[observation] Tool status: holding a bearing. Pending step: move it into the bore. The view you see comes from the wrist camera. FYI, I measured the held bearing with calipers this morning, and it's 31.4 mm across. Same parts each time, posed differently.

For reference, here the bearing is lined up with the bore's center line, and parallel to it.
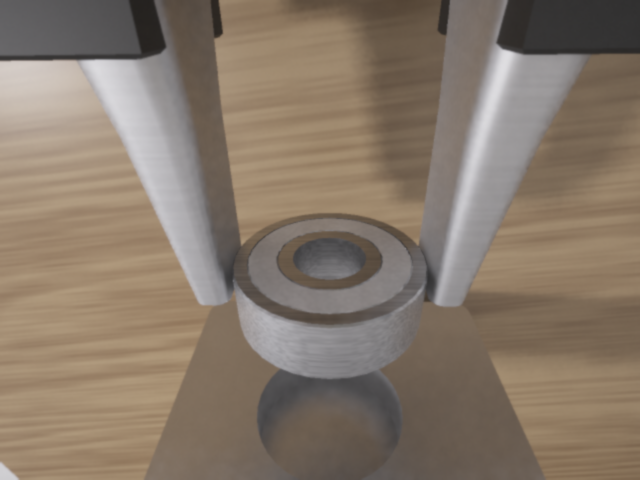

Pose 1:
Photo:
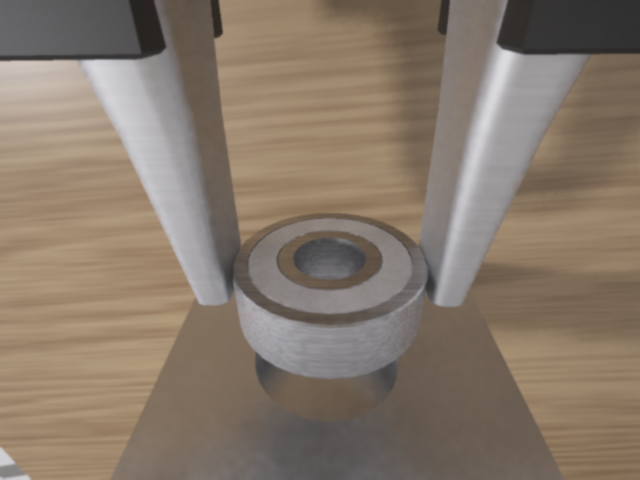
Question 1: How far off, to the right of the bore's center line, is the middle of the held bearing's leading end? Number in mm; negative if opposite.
0.0
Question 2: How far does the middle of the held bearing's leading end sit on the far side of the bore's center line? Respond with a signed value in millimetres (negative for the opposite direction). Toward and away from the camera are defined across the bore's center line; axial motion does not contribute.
-7.2
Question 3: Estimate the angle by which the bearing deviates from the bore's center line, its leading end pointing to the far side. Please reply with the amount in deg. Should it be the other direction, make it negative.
0
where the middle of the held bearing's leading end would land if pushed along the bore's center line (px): (324, 382)

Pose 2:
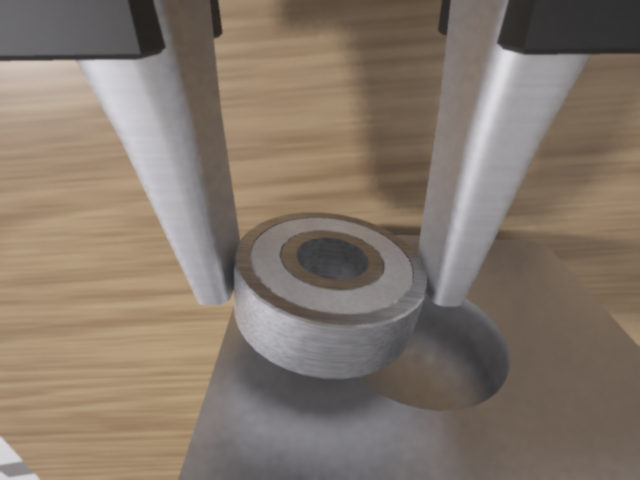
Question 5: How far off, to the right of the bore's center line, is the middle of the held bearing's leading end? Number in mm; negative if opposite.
-17.1
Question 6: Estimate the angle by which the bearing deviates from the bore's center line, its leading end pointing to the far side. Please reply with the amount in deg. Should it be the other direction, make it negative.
-1
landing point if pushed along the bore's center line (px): (323, 326)

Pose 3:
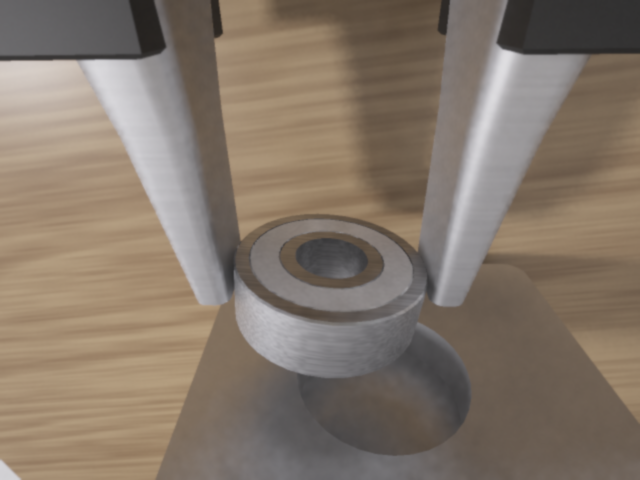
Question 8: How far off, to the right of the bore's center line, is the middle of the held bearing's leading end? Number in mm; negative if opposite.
-10.7
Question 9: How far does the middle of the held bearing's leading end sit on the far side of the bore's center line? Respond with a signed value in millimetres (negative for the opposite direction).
2.4
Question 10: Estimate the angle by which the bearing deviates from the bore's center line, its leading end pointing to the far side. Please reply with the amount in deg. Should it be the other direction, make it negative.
-1
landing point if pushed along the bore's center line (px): (326, 355)

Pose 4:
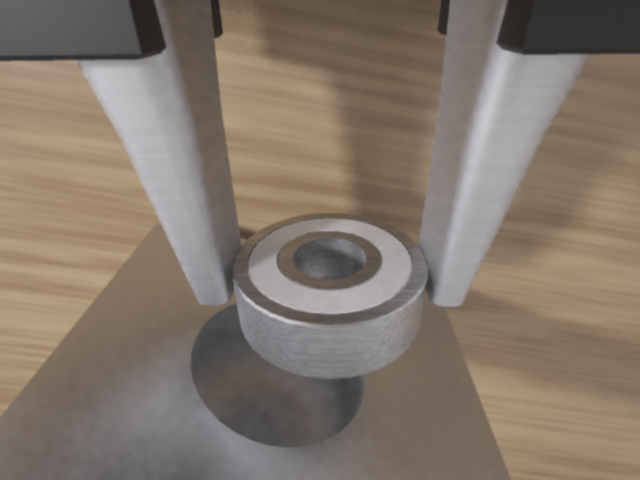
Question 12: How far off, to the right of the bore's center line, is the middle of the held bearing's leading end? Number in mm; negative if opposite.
4.3
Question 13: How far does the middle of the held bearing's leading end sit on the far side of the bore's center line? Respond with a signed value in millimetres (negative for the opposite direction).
5.4
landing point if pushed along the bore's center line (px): (311, 347)

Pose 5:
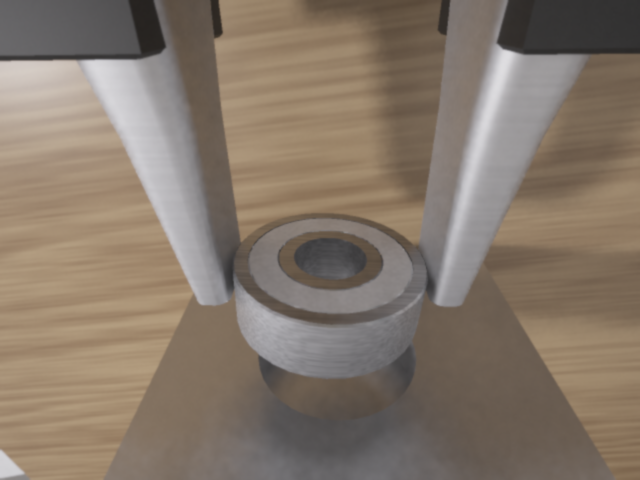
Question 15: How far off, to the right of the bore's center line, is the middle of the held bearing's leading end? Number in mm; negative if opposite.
-1.9
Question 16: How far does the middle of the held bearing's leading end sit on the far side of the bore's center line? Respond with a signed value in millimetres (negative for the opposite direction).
-2.9
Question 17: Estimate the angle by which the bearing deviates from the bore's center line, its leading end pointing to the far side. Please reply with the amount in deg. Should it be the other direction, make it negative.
0
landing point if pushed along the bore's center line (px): (327, 359)

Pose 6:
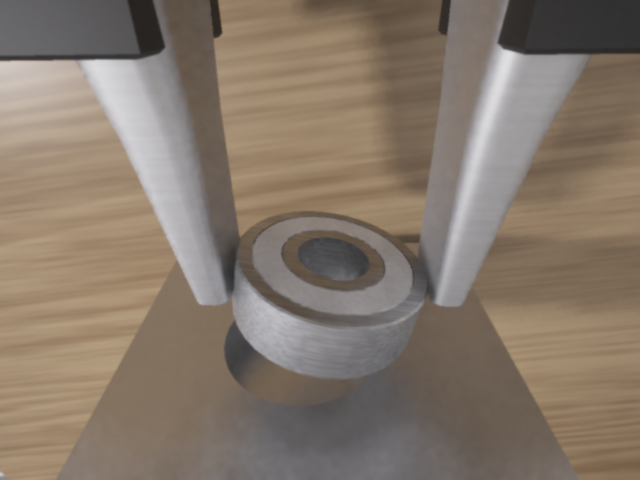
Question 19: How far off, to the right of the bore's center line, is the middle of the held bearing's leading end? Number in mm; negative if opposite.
4.1
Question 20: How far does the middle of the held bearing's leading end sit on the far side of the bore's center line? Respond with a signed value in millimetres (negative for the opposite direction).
-4.6
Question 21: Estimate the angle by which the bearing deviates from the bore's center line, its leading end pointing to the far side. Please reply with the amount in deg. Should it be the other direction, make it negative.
1
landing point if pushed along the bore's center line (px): (323, 353)

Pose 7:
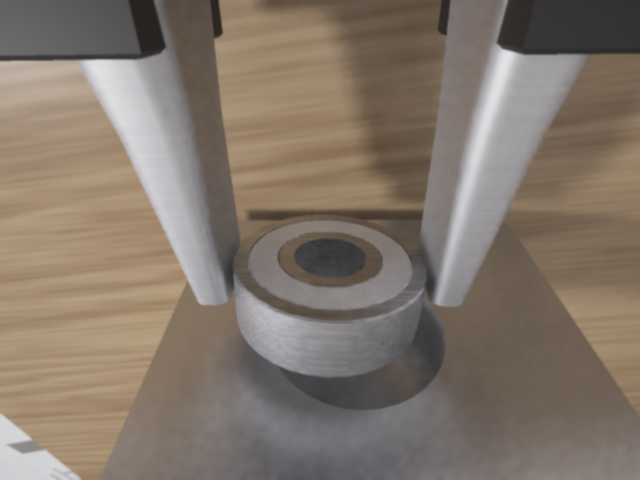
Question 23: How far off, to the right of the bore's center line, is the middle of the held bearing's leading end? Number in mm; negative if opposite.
-5.3
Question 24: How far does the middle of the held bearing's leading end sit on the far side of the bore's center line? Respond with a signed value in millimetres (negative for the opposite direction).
0.5
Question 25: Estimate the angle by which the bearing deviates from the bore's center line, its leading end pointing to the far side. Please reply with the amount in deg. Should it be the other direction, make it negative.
-7
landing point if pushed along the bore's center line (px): (327, 323)
